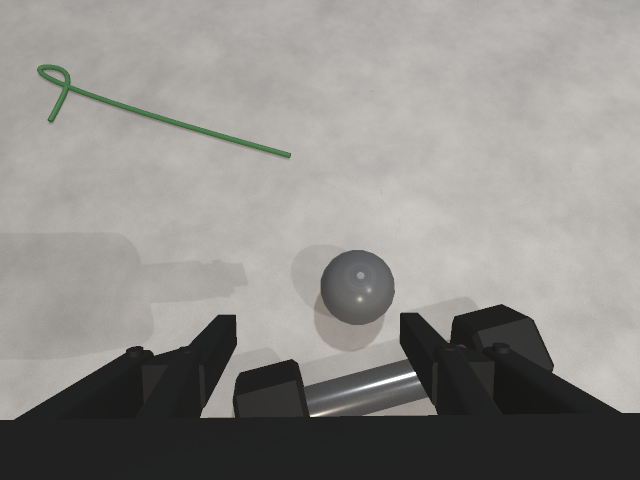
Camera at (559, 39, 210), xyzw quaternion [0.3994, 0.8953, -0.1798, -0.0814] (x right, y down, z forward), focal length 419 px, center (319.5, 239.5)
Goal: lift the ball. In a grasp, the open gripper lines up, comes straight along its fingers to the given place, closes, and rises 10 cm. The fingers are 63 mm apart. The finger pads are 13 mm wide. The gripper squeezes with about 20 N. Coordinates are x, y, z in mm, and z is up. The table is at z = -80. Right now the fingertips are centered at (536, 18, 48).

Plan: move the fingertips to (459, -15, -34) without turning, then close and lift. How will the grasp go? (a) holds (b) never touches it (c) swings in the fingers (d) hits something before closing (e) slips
b

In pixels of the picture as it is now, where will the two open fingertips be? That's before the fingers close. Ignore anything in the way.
(310, 230) and (409, 229)

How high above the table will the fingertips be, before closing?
46 mm

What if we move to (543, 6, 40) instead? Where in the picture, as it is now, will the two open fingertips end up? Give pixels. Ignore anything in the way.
(206, 325) and (361, 324)

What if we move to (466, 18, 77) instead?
(358, 173) and (529, 172)

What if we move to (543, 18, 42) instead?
(225, 347) and (385, 345)

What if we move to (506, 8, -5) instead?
(282, 294) and (401, 293)
